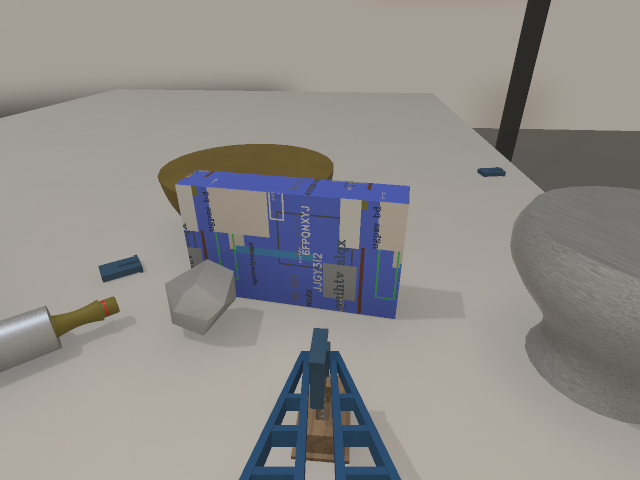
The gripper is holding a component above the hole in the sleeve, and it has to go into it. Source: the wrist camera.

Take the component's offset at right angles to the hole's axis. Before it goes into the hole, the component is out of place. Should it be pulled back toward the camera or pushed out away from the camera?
Pushed out

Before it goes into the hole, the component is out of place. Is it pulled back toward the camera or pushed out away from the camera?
Pulled back

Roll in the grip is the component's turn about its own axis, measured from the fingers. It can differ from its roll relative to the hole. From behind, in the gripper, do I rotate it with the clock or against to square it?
against

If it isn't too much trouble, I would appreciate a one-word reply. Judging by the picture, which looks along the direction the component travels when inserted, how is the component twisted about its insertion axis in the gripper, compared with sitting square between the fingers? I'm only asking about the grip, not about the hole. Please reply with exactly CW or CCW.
CW

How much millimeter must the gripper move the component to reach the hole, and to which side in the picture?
1.9 mm to the right

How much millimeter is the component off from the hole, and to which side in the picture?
1.9 mm to the left

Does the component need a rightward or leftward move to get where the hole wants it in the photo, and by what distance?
Rightward, 1.9 mm
